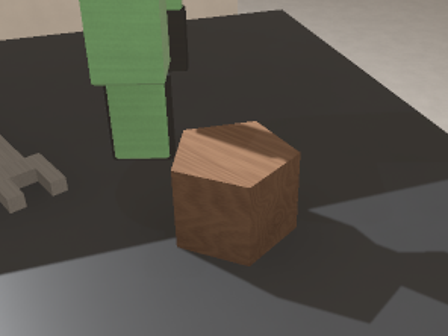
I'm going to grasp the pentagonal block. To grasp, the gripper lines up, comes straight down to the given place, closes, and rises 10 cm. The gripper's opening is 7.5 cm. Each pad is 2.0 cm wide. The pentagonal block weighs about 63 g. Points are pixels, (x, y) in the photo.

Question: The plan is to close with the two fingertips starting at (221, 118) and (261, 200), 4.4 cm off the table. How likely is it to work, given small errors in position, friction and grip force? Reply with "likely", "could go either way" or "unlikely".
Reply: could go either way
